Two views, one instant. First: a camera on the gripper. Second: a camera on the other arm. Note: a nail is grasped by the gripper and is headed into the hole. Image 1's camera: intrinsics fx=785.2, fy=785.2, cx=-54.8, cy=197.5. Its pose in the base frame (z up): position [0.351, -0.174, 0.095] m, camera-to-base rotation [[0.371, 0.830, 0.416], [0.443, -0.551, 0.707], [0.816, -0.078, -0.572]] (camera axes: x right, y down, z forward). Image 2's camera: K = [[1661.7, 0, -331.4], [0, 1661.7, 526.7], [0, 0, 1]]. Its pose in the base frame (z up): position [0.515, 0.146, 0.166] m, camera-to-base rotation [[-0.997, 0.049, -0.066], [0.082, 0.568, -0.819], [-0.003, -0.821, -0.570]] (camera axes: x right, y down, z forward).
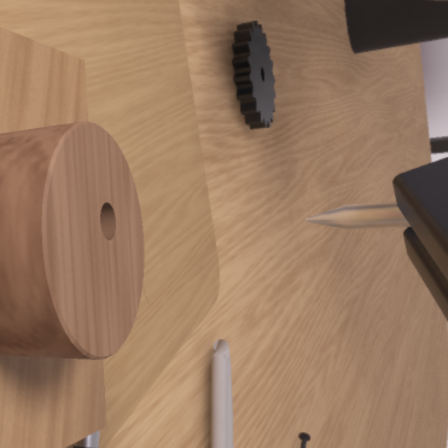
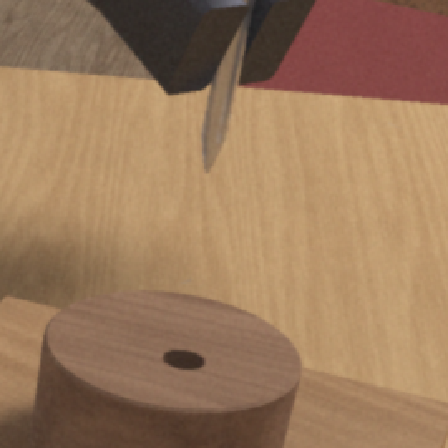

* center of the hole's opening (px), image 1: [108, 221]
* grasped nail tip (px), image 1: [305, 219]
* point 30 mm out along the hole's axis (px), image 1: [300, 208]
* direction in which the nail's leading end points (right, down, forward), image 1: [-0.82, 0.08, 0.57]
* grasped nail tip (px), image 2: [206, 173]
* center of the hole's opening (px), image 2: [183, 359]
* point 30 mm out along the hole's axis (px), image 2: [220, 175]
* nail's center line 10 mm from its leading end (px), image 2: [219, 105]
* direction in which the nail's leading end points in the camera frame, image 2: [0.00, 0.82, 0.57]
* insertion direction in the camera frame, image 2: [0.00, 0.82, 0.57]
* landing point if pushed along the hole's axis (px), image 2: [170, 360]
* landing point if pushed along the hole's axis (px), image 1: [111, 231]
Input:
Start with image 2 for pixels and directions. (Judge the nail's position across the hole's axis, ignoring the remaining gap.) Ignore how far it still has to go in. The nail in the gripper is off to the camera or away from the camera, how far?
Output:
To the camera, 0.8 mm.
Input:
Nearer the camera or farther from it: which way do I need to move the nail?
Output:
Farther from it.
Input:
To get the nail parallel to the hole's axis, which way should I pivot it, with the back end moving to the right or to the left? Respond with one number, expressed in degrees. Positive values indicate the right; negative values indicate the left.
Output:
0
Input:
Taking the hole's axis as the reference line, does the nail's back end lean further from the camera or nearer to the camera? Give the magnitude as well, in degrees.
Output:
0 degrees
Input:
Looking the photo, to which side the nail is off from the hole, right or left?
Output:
Left
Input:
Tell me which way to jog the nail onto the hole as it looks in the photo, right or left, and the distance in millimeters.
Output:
Right, 1.9 millimeters
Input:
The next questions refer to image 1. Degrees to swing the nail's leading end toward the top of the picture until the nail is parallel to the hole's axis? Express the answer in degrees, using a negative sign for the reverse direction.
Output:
0
